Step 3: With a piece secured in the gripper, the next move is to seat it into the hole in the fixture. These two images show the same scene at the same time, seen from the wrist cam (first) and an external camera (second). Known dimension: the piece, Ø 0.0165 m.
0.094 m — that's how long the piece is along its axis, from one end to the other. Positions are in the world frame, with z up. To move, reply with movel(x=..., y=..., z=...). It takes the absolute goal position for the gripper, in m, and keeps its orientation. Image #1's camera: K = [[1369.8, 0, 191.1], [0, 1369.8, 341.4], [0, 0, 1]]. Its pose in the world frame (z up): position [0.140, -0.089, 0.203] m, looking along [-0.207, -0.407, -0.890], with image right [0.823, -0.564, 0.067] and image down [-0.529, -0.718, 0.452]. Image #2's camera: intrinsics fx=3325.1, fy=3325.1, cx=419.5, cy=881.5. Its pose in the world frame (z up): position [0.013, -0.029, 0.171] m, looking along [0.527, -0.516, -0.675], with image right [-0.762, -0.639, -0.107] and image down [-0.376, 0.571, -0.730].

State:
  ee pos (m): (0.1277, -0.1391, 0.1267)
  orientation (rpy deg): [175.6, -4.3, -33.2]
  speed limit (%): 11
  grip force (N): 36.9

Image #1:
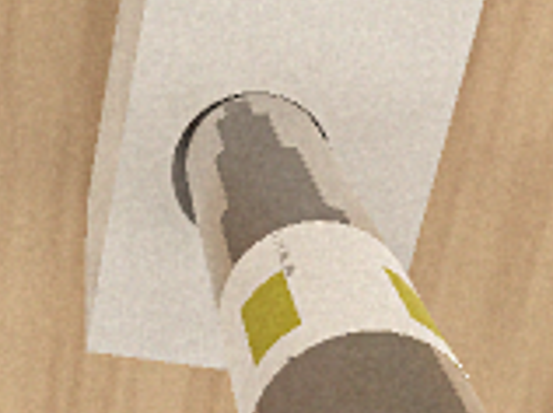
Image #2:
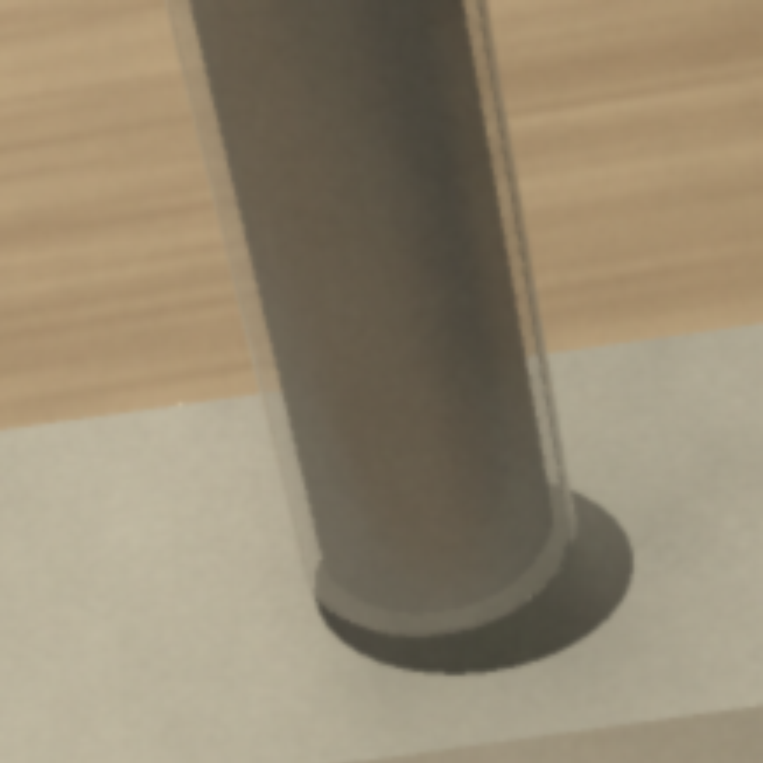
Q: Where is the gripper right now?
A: (0.1277, -0.1391, 0.1267)

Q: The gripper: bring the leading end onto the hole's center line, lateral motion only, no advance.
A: movel(x=0.1266, y=-0.1405, z=0.1267)

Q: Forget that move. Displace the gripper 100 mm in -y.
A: movel(x=0.1277, y=-0.2391, z=0.1267)
